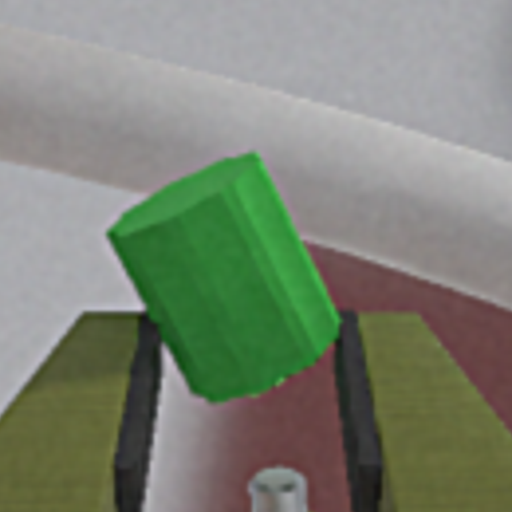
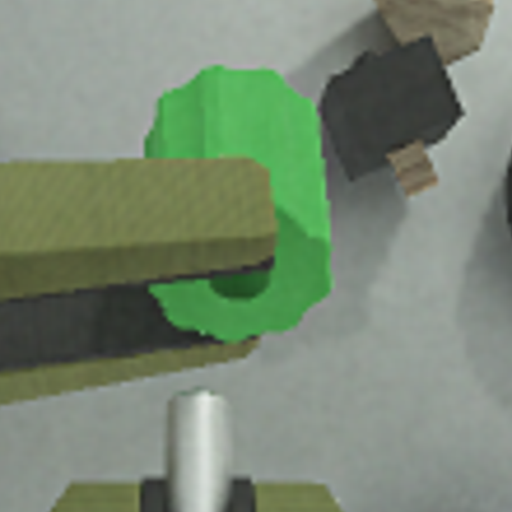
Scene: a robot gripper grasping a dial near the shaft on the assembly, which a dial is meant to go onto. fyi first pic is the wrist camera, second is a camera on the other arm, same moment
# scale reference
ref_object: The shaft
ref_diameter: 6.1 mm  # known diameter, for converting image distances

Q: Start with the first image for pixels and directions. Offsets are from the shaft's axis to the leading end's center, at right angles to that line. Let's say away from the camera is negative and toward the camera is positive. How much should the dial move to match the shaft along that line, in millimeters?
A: +4.1 mm
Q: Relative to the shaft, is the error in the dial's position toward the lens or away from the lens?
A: Away from the lens
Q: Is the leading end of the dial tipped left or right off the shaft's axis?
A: right
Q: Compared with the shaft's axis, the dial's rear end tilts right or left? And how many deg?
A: left, 21 deg
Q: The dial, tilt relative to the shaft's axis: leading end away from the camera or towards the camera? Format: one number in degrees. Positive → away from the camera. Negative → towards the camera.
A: 1
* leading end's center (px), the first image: (268, 359)
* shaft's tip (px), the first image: (276, 476)
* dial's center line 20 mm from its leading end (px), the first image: (188, 203)
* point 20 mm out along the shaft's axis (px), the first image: (264, 307)
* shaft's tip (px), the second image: (197, 398)
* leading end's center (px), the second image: (239, 277)
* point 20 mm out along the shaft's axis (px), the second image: (198, 209)
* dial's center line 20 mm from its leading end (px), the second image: (232, 145)
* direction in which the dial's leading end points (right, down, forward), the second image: [0.02, 0.80, -0.59]
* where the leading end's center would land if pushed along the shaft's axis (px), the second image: (240, 398)
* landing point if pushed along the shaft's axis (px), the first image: (275, 461)
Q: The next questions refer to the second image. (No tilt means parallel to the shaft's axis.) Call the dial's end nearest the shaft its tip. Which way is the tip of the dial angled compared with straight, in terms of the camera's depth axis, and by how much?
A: Toward the camera, 21°
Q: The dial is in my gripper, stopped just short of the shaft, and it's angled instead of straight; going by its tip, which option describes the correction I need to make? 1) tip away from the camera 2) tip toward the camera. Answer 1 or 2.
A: 1
